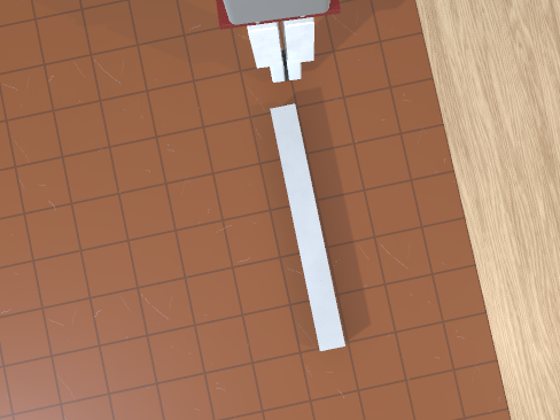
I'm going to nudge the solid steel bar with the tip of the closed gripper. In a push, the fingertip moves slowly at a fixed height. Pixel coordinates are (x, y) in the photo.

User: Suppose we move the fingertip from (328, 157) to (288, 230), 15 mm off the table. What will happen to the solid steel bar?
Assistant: It slides, and turns counterclockwise by about 20° (seen from above).
